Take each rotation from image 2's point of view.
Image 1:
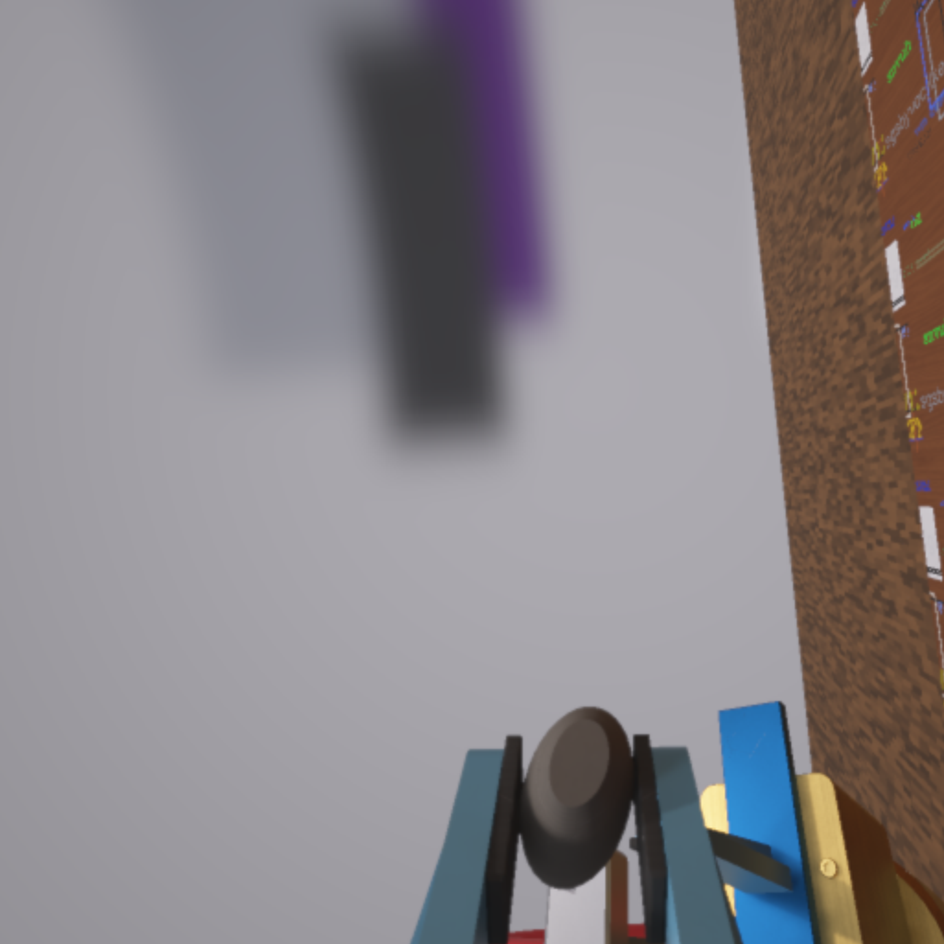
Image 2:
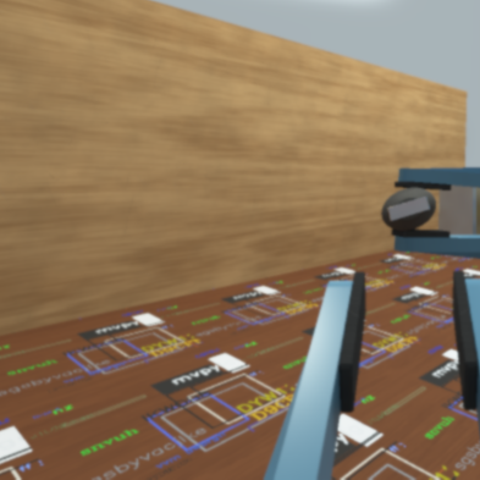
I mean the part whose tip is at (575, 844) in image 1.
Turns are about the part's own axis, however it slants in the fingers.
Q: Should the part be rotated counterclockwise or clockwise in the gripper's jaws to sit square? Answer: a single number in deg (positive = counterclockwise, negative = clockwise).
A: -19

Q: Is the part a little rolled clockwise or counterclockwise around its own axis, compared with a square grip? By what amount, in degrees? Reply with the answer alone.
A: 19° counterclockwise
